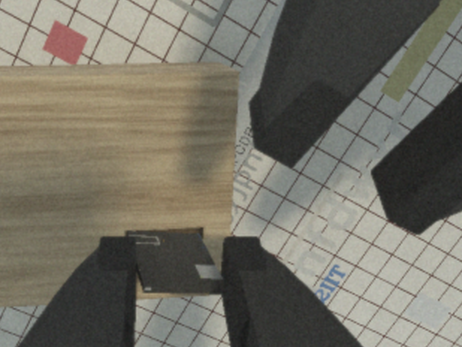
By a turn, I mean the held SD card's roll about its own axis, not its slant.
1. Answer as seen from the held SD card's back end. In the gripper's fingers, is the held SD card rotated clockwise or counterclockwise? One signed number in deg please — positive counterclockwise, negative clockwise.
-9
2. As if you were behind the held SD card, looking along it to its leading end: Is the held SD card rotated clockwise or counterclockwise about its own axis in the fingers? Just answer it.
Clockwise
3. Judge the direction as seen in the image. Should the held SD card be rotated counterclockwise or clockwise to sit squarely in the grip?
Counterclockwise
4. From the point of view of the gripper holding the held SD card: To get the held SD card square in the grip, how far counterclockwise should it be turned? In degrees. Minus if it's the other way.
9
